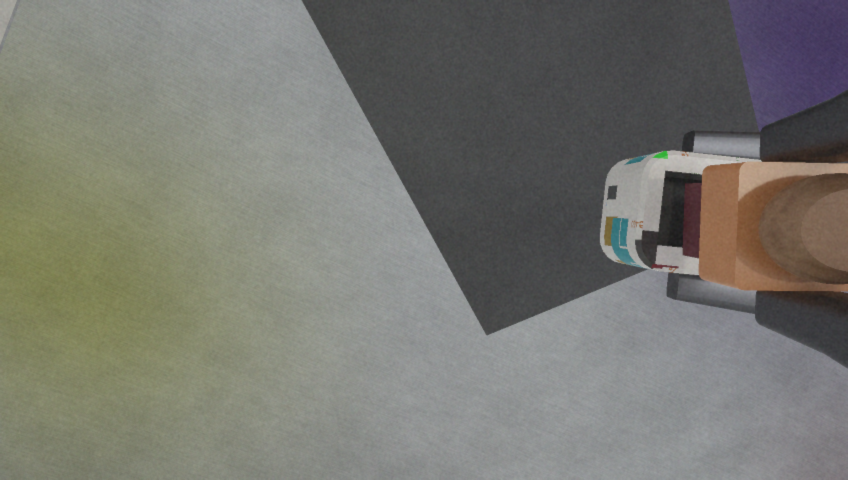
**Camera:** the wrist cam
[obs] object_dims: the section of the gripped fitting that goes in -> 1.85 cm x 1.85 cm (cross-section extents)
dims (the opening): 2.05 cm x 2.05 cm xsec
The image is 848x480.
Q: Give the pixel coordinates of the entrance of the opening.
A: (697, 211)
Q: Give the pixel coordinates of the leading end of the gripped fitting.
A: (717, 220)
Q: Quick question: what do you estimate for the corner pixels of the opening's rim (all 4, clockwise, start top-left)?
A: (665, 170), (737, 178), (729, 252), (656, 245)
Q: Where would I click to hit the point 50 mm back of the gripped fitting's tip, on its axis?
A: (822, 227)
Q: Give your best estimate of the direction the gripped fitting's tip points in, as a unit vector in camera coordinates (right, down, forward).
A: [-0.06, -0.06, 1.00]
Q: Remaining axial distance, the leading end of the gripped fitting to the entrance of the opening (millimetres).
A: 11.9 mm
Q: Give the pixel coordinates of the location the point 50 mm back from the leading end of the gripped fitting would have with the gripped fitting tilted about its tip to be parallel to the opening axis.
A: (823, 222)
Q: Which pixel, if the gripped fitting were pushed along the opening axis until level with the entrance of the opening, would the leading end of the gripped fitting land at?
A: (698, 219)
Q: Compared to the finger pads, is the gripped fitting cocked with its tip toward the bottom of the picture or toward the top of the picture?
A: up
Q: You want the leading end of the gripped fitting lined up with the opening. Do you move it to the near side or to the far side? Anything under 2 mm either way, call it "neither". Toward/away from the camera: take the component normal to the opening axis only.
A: neither
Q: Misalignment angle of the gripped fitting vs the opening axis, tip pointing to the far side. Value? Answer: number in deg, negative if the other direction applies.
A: 0.2
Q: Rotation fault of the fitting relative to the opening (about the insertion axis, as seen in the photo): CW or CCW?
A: CCW
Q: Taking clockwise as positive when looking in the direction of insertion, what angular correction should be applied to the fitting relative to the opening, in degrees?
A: 4.8°
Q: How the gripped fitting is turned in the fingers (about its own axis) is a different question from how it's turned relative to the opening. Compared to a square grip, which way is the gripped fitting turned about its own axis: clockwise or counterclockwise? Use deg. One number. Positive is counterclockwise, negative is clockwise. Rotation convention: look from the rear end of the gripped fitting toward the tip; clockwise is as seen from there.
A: 0.0
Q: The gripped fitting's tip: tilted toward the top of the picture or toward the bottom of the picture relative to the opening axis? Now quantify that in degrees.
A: up, 1.2°
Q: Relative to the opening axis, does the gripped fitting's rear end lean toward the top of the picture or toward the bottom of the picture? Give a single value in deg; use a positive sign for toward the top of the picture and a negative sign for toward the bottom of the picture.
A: -1.2
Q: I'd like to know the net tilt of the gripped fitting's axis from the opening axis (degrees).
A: 1.2°
